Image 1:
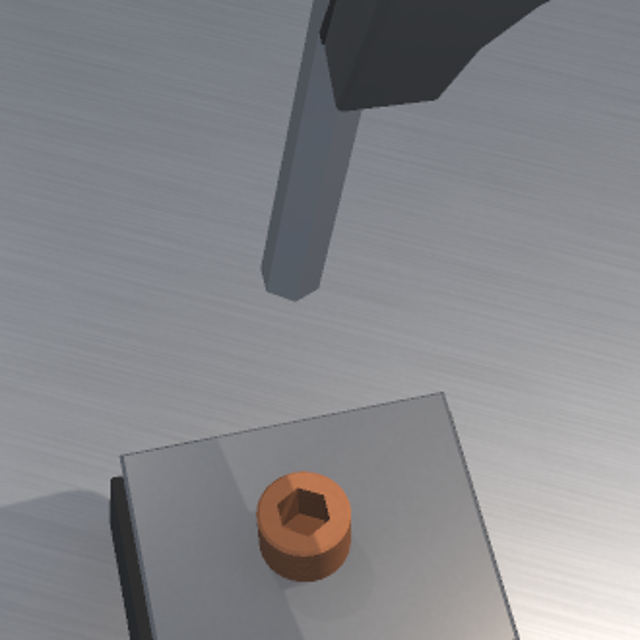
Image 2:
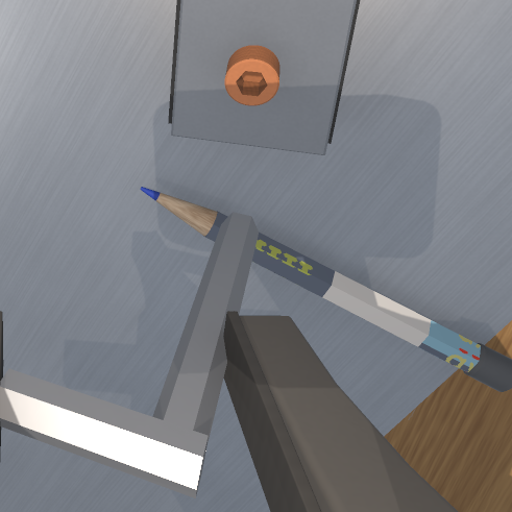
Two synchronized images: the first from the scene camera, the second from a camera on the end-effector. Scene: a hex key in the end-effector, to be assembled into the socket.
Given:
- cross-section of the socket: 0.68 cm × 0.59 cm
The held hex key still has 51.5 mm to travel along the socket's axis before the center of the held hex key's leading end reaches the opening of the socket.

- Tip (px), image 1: (289, 280)
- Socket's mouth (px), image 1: (303, 511)
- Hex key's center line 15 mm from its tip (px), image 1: (313, 169)
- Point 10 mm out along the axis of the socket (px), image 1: (301, 474)
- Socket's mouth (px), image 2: (251, 83)
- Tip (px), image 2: (240, 227)
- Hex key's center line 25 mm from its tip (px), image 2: (215, 308)
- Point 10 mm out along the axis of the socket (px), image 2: (249, 104)
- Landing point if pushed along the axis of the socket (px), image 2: (254, 86)
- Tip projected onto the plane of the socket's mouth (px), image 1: (300, 518)

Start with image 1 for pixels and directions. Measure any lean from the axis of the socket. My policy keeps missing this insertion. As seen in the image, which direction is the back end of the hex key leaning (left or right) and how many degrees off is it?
Right, 10 degrees

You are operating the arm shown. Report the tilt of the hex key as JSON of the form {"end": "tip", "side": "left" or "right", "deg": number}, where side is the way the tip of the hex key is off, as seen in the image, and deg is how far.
{"end": "tip", "side": "left", "deg": 10}

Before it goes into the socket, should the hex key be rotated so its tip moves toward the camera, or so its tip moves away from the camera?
It should be rotated so its tip moves away from the camera.

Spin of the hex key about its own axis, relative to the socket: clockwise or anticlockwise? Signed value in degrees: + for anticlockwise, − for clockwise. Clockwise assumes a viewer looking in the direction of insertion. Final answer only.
-1

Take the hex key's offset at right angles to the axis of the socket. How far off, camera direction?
0.8 mm too close to the camera.

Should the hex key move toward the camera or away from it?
away
